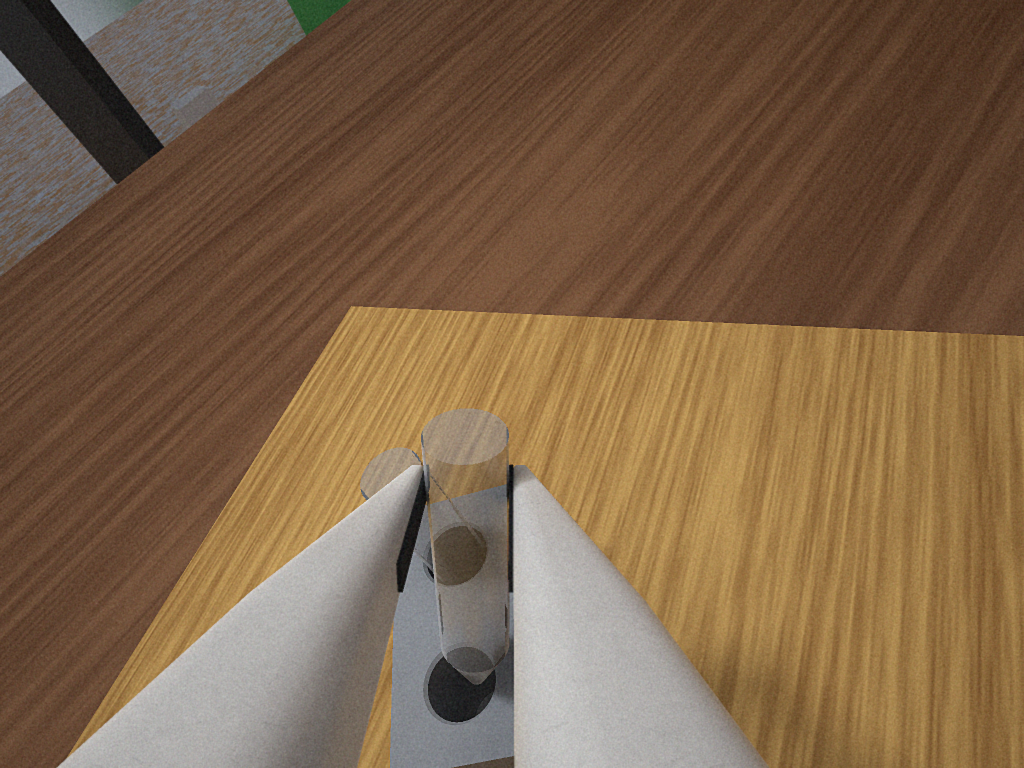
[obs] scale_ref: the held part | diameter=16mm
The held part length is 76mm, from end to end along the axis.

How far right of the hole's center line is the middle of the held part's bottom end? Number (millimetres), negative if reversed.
+5.7

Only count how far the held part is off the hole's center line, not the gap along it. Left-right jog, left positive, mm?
5.7 mm

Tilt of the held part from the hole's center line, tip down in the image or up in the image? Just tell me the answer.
Down

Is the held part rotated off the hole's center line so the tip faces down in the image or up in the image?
Down
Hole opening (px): (460, 682)
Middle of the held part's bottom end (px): (476, 677)
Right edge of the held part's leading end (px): (485, 677)
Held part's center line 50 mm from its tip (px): (470, 535)
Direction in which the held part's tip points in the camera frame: [0.00, 0.81, 0.58]
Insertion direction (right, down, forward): [0.31, 0.62, 0.72]
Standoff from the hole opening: 3.2 mm
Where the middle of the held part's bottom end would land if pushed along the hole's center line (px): (481, 681)
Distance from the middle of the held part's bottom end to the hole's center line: 5.7 mm
